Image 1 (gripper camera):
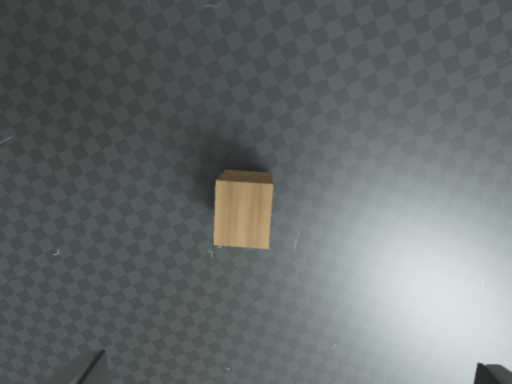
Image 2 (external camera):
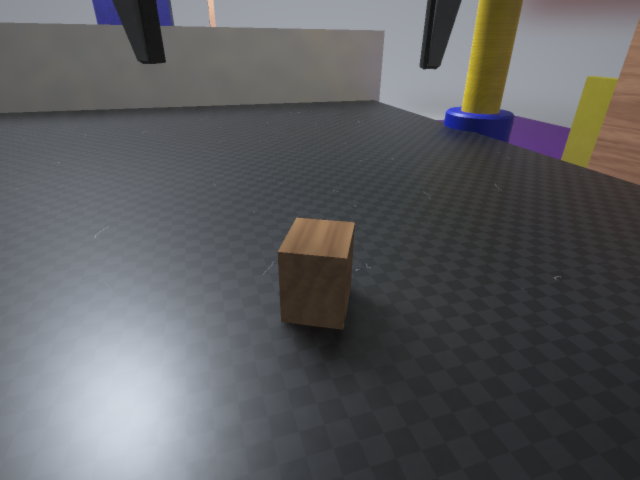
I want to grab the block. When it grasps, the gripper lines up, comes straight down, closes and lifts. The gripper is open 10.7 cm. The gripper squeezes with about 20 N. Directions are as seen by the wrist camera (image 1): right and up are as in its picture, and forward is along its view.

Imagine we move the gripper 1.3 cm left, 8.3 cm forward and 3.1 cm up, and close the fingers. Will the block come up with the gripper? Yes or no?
Yes
